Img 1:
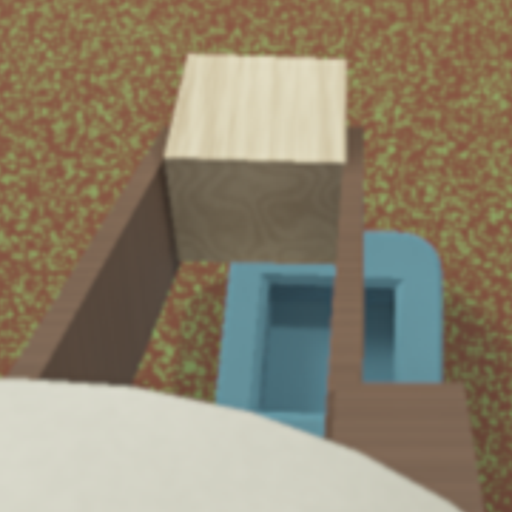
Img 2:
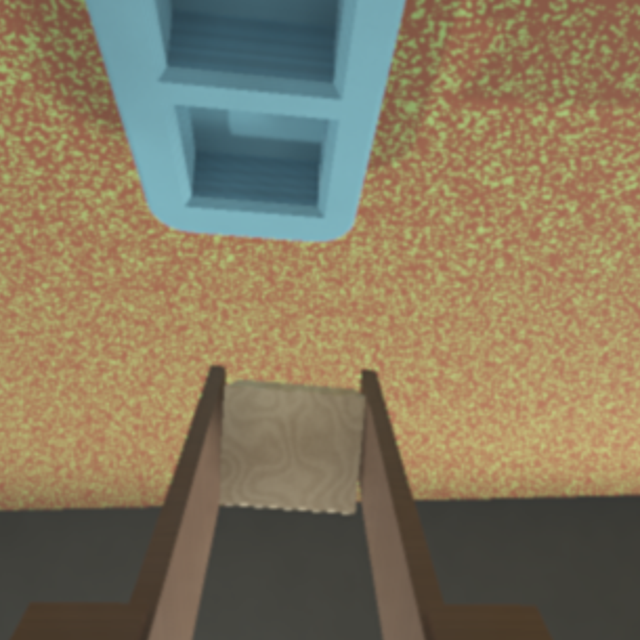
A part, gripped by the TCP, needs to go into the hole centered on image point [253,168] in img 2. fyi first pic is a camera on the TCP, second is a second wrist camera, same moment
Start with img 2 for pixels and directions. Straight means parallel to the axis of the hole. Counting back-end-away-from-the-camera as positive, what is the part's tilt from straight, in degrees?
21.5 degrees
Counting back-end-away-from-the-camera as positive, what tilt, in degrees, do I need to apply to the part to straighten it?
-21.5 degrees
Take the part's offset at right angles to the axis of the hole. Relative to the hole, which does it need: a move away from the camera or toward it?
toward
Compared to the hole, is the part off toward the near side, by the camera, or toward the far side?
Toward the far side, 14.4 mm.
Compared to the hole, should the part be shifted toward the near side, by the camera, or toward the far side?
Toward the near side, 14.4 mm.
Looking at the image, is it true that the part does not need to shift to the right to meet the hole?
Yes
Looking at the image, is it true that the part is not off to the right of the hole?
No
